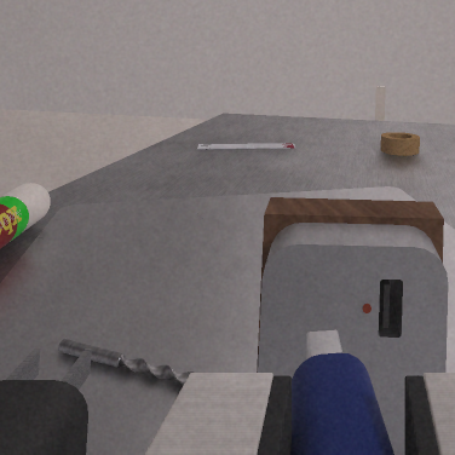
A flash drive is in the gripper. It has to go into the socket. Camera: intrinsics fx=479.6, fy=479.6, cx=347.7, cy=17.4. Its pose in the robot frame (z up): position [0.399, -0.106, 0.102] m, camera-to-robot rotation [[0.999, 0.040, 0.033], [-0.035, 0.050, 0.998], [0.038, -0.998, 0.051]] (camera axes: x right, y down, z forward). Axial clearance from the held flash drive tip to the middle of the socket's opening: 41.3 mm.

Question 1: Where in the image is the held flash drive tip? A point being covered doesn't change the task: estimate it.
[322, 376]
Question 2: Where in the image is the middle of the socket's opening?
[390, 308]
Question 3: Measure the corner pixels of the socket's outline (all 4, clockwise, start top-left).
[380, 279], [403, 279], [401, 337], [378, 337]
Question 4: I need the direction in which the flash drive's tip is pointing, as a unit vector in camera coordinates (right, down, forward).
[-0.13, 0.19, 0.97]
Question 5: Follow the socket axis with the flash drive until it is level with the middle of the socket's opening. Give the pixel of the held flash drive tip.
[325, 250]
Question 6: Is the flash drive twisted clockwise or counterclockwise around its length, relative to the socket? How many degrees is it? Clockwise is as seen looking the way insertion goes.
counterclockwise, 2°
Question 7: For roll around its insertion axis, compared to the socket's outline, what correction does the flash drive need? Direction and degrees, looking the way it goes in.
Clockwise 2°
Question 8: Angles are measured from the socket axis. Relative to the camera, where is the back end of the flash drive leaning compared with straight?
Toward the camera
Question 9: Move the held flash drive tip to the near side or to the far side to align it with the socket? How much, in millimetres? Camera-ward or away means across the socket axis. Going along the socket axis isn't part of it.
far side, 14.7 mm
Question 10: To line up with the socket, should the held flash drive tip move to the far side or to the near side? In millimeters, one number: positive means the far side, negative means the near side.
14.7
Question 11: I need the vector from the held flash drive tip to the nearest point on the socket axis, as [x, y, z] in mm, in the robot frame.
[15.3, 0.0, -12.5]
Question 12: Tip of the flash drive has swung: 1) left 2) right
1
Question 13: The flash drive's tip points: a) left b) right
a
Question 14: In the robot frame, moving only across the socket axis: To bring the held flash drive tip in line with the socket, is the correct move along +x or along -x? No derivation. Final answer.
+x
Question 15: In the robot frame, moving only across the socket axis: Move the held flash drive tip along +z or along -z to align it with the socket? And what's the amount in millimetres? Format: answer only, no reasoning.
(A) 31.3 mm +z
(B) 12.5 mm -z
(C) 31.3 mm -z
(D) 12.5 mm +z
B
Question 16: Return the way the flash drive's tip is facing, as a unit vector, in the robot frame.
[-0.09, 0.99, -0.14]
